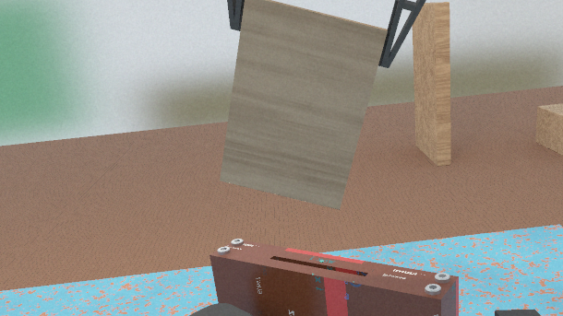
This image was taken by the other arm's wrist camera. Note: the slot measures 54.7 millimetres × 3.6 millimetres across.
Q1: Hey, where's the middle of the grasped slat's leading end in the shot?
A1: (280, 193)
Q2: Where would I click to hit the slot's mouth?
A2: (316, 265)
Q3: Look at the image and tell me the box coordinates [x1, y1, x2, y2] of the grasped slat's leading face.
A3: [219, 177, 340, 210]
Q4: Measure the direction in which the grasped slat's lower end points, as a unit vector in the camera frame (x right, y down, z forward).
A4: [-0.21, 0.84, 0.50]
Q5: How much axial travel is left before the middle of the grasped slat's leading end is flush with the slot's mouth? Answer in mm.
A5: 41.7 mm
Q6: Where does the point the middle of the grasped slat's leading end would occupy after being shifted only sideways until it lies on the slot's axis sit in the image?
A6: (308, 184)
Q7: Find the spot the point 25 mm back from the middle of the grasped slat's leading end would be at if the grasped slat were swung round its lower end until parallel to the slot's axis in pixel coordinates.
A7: (273, 138)
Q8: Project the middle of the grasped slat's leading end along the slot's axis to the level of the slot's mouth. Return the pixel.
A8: (290, 277)
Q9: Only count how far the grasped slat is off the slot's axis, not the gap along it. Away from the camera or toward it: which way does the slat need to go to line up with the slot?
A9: away
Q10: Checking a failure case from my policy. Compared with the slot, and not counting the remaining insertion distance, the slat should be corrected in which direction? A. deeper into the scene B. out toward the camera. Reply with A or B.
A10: A
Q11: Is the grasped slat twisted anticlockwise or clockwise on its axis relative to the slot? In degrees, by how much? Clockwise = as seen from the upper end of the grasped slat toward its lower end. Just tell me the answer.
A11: 25.7° anticlockwise
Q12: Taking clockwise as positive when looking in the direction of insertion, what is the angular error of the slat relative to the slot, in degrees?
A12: -25.7°
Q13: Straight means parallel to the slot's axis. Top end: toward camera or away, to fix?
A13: away
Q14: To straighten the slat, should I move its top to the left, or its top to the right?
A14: Top to the left
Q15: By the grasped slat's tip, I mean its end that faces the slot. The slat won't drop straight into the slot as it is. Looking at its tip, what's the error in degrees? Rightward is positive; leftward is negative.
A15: -16.6°
